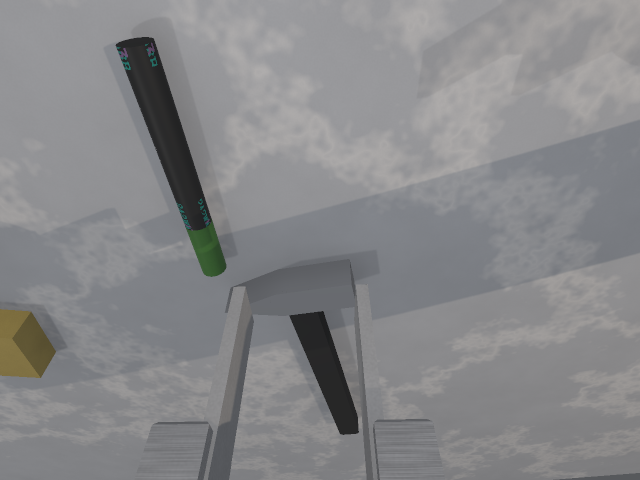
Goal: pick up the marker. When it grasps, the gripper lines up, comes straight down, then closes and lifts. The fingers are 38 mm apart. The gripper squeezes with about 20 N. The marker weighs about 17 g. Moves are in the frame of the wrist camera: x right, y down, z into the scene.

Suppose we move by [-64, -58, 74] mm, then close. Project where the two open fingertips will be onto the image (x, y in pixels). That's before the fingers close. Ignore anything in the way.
[159, 178] and [227, 176]

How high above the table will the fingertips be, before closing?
6 mm

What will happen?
It's held firmly, and lifts cleanly.
